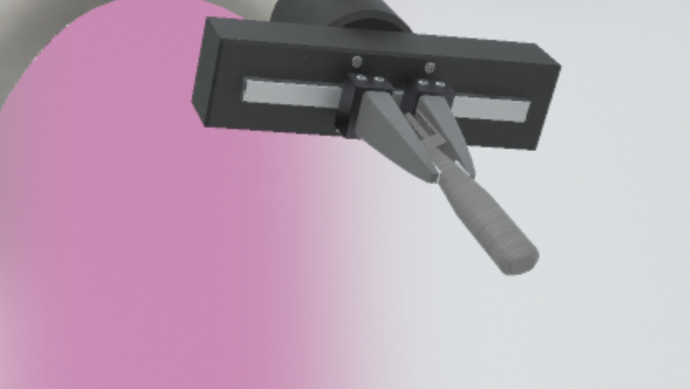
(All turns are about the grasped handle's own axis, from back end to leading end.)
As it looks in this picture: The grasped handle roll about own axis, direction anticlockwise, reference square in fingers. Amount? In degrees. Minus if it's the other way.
29
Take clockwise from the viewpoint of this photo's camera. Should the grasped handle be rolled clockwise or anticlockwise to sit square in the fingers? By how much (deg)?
clockwise, 29 degrees
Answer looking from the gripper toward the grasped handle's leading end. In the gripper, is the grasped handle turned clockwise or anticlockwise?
clockwise
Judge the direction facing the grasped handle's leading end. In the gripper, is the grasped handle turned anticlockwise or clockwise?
anticlockwise
